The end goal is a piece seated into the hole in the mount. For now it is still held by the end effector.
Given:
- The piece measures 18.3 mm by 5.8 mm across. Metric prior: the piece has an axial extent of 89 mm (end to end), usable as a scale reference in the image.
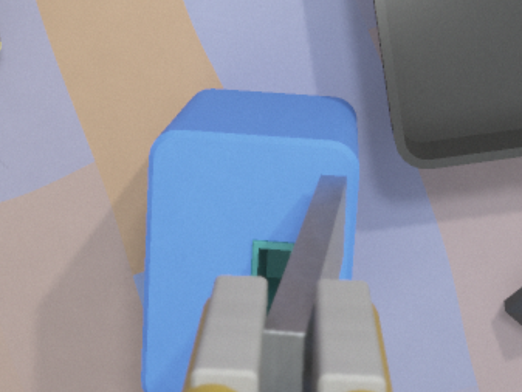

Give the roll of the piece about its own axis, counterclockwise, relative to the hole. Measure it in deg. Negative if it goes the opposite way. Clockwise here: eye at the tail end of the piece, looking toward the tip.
1
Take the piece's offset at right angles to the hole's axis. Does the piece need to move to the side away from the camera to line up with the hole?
Yes
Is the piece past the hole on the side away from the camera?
No
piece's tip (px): [332, 215]
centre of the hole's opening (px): [272, 290]
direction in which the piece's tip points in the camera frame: [0.14, -0.16, 0.98]
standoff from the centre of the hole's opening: 4.4 mm
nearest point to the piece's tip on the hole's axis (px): [270, 297]
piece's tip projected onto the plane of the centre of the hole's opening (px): [332, 209]
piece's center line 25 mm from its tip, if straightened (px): [330, 252]
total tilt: 4°
